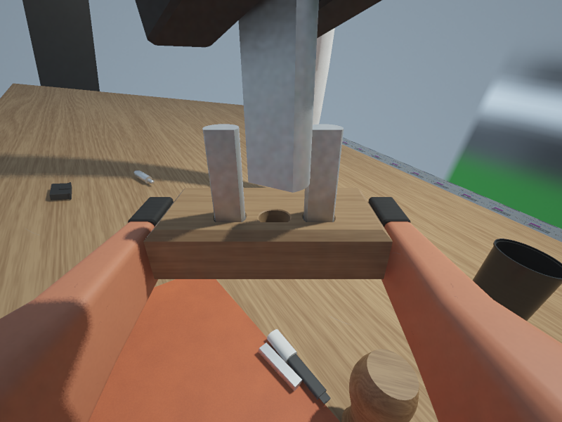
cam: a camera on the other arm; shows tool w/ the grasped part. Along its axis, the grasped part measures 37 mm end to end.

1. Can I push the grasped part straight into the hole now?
Not yet. Twist the grasped part 31° counterclockwise, as seen from its rear end. Shift the grasped part 1.0 mm left and 33.7 mm to the far side. Then slide it straight in.
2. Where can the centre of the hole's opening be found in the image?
(274, 216)
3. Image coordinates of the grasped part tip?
(279, 181)
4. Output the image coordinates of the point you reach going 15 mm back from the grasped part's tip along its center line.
(278, 67)
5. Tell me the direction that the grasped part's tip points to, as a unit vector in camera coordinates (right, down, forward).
[0.00, 0.89, 0.46]
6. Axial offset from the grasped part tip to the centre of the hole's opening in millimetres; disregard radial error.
25.3 mm
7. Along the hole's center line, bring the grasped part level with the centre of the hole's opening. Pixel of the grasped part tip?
(279, 303)
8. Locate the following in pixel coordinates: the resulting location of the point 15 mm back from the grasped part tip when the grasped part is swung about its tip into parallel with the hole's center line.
(278, 67)
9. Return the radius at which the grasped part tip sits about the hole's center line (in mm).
33.7 mm
